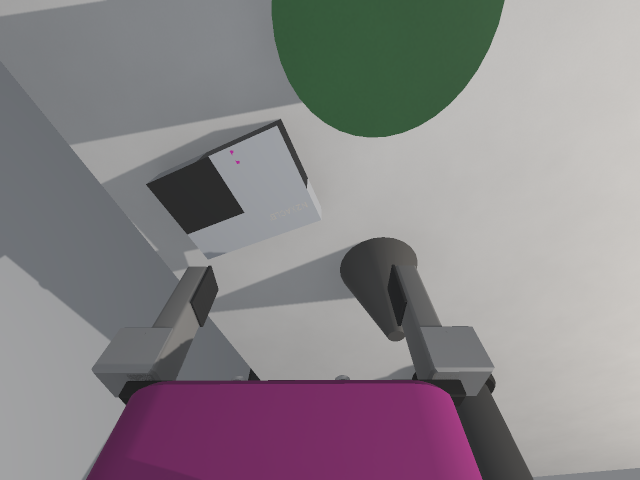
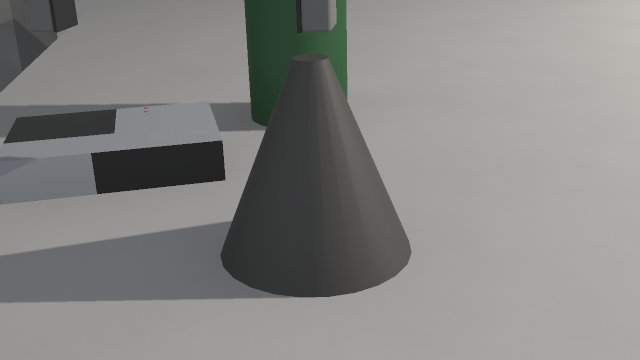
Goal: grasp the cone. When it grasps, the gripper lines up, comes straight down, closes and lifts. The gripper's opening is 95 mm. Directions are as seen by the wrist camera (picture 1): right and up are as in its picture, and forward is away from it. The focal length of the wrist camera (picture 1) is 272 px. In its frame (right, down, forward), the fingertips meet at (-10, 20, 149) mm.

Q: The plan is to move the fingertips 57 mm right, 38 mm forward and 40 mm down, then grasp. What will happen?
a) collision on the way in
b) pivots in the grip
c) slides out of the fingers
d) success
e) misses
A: d

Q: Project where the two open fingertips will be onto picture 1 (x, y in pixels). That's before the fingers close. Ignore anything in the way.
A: (320, 328) and (459, 328)

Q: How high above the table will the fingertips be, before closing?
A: 59 mm

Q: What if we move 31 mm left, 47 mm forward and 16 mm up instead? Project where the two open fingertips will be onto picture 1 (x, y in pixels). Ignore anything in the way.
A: (197, 246) and (329, 246)

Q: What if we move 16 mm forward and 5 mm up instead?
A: (225, 265) and (382, 264)

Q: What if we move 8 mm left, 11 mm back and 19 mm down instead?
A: (191, 319) and (379, 318)

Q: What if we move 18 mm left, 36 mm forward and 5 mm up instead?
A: (208, 262) and (348, 262)
